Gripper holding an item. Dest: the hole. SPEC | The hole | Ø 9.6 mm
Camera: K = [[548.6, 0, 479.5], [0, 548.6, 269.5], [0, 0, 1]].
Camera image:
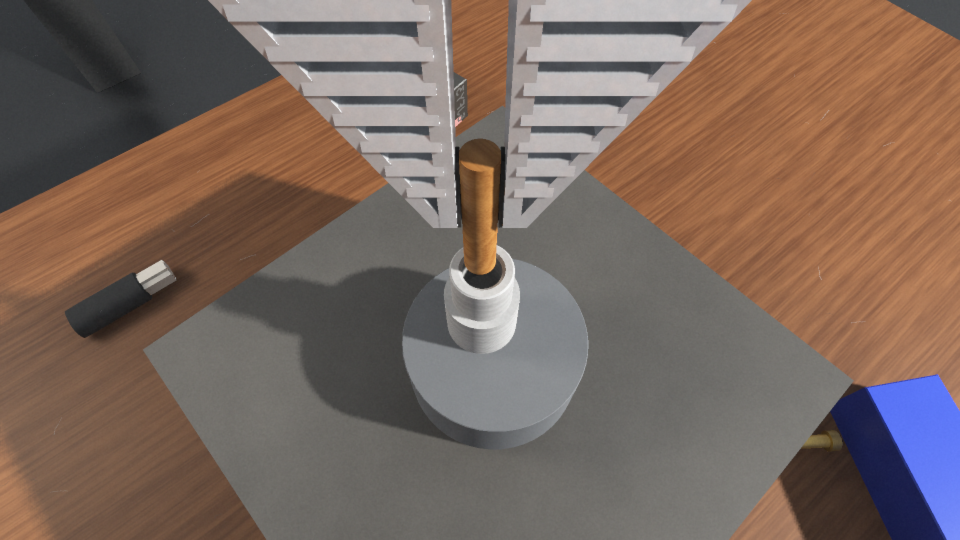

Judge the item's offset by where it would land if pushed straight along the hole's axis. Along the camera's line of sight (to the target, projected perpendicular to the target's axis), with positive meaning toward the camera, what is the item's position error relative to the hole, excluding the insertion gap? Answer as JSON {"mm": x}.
{"mm": -2}
